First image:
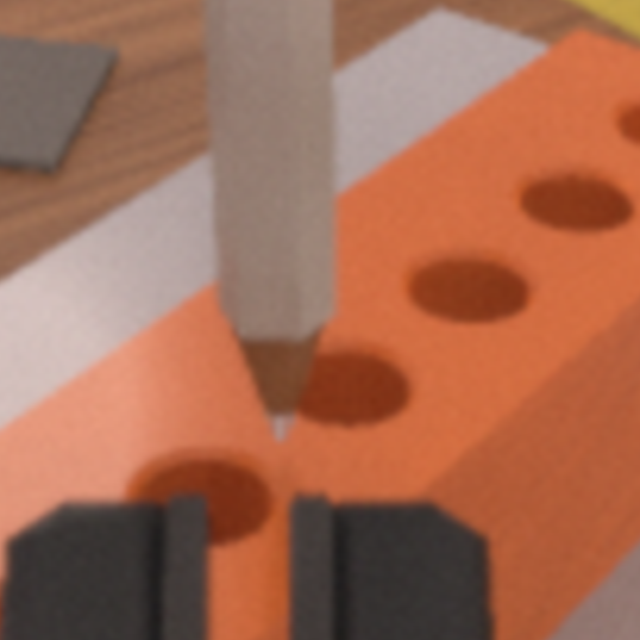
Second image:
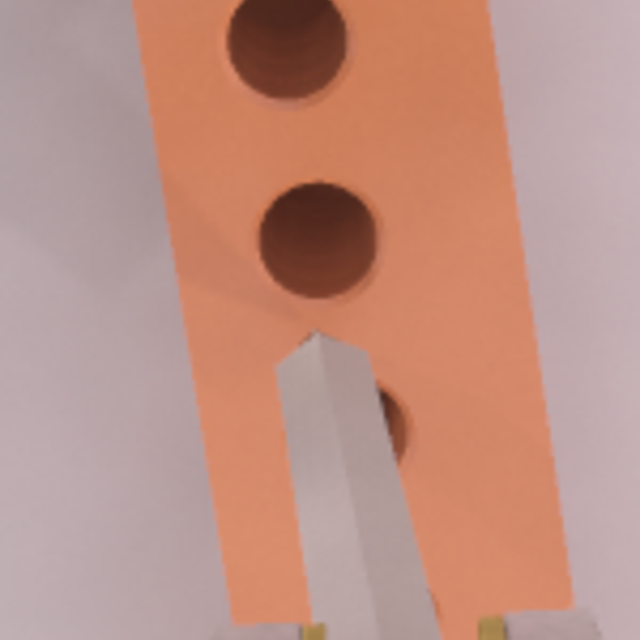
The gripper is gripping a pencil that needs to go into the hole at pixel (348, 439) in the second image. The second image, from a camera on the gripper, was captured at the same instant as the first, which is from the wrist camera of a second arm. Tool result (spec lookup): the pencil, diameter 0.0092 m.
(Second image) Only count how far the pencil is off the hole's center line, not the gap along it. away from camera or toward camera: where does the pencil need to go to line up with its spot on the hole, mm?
away from camera, 11 mm
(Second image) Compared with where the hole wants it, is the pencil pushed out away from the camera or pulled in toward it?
Pulled in
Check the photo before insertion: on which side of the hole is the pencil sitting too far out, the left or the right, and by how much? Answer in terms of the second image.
The left, 2 mm
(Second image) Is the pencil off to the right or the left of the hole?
It's off to the left.
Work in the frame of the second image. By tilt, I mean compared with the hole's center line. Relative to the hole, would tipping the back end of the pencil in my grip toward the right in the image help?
No
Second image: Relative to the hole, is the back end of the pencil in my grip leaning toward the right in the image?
Yes
